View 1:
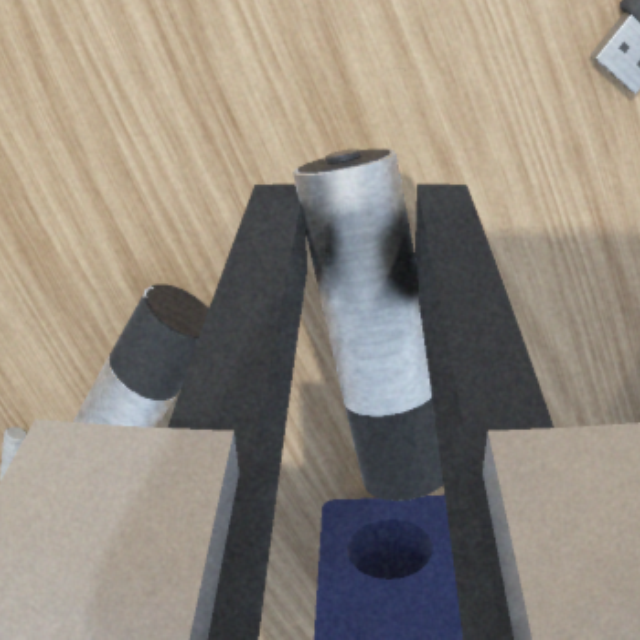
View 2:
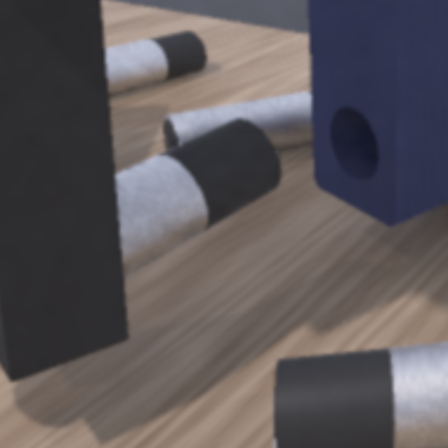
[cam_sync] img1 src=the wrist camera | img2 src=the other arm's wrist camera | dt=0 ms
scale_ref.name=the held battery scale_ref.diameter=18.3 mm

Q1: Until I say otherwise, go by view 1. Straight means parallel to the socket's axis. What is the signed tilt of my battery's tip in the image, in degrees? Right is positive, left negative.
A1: 9°
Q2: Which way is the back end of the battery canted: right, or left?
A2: It's canted left.
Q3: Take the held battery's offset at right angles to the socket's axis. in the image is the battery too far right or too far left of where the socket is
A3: too far right
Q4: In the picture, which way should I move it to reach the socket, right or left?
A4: left
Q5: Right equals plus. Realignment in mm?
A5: -4.1 mm
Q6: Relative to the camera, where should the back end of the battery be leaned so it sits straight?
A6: Toward the camera
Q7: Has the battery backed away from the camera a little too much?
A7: No
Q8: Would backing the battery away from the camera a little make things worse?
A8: No
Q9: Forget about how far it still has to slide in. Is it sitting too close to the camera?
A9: Yes
